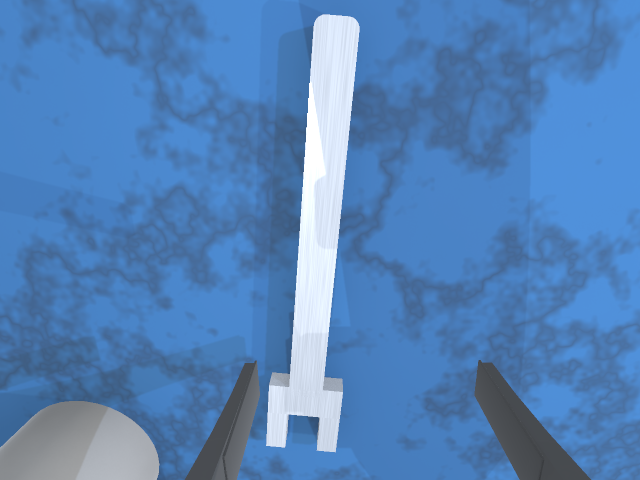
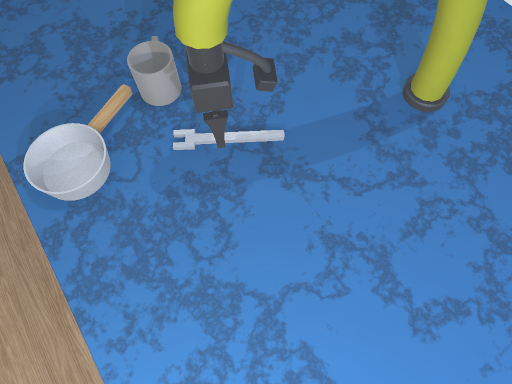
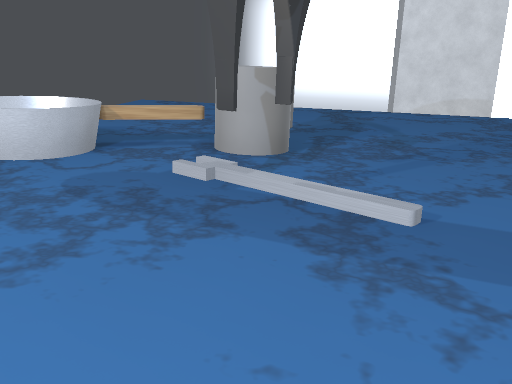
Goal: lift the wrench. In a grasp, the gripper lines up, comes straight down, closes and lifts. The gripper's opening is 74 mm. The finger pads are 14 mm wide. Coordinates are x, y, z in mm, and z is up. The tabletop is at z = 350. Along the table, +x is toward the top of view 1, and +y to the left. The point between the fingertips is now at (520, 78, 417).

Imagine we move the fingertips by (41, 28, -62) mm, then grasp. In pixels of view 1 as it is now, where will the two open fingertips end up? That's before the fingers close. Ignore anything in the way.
(222, 220) and (376, 217)

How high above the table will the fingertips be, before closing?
5 mm

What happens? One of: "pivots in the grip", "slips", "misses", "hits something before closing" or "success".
success
